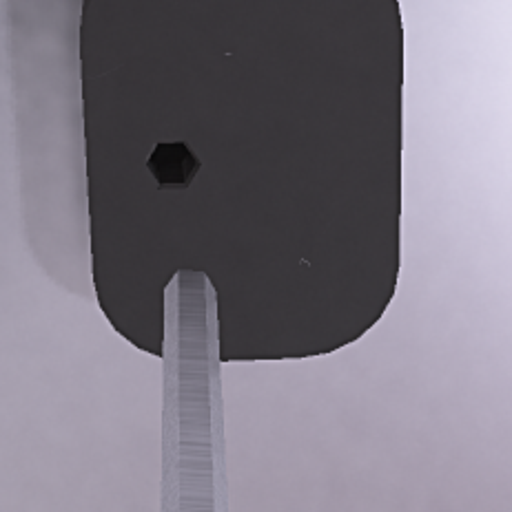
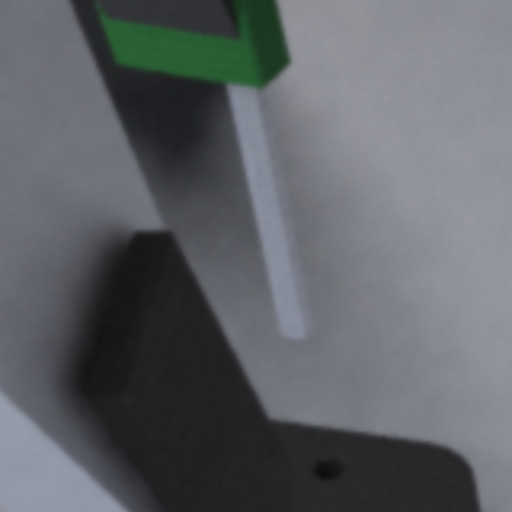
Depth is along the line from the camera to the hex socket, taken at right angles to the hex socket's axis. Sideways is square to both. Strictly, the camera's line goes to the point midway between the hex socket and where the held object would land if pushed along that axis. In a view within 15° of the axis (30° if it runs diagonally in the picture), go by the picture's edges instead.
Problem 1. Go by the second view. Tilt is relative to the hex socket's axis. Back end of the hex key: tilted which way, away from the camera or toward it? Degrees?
Away from the camera, 2°

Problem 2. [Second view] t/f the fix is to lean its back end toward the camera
true

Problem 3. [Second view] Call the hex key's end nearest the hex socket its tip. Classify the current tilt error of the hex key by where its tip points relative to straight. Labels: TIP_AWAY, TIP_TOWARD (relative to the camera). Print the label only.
TIP_TOWARD

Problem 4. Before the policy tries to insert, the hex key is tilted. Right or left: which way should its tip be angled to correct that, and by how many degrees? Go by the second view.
Right, 3 degrees

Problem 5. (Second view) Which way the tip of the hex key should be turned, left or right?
It should be turned to the right.

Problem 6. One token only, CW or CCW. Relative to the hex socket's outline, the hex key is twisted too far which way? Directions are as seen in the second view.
CW

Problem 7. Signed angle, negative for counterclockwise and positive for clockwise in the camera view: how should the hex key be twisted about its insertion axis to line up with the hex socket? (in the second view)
-5°
